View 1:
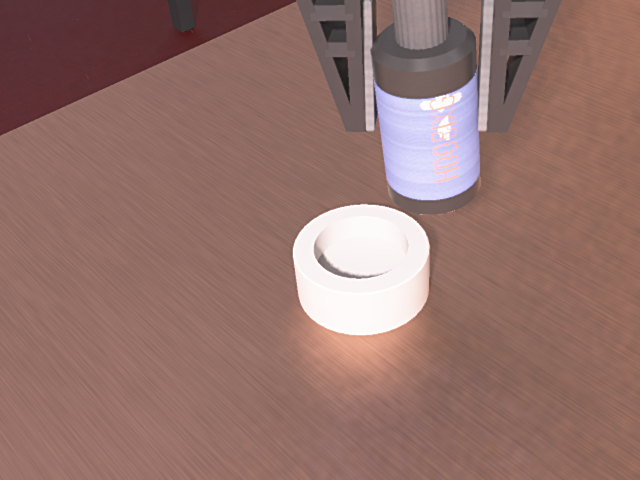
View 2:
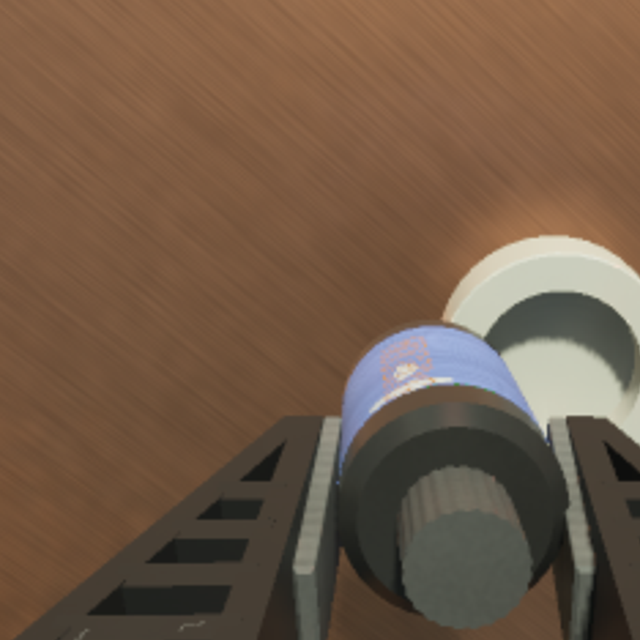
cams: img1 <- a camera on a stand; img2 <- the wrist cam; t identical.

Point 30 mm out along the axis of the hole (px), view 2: [581, 435]
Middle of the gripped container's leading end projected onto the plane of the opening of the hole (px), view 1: [433, 253]
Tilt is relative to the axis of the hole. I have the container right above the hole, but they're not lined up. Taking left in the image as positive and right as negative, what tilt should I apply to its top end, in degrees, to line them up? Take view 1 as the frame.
-4°
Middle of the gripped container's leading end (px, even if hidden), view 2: [428, 401]
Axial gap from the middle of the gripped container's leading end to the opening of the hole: 22.6 mm
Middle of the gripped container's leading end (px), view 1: [434, 190]
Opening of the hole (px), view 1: [360, 246]
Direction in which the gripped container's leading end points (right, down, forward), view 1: [0.16, 0.73, 0.66]
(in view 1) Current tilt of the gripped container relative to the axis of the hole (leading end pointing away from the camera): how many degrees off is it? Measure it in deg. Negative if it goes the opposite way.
2
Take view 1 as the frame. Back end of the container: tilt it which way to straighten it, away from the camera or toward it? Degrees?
Away from the camera, 2°
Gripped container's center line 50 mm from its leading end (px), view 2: [459, 537]
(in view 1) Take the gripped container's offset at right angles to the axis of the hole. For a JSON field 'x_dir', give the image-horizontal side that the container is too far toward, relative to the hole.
right
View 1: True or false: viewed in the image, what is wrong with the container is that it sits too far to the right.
True
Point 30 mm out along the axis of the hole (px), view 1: [355, 161]
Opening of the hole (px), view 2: [559, 374]
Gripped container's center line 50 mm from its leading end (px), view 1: [420, 19]
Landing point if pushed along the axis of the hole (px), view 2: [430, 359]
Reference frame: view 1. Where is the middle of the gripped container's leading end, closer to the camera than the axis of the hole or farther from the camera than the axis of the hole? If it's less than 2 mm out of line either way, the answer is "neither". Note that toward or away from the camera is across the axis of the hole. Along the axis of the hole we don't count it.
Closer
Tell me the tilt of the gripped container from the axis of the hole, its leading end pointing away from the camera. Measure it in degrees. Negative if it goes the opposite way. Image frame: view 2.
1
